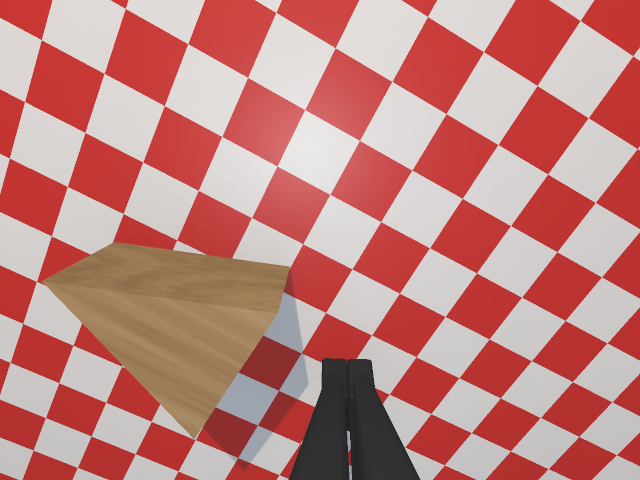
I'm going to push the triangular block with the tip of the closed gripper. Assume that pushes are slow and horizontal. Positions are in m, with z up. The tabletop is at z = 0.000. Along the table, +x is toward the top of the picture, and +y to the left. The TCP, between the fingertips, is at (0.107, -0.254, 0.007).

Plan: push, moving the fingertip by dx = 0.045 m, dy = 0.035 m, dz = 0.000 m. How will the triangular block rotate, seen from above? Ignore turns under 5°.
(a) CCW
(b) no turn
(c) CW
a

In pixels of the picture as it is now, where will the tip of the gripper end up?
(252, 269)

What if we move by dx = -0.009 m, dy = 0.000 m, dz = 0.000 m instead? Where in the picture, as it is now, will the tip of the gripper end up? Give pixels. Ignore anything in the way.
(345, 394)
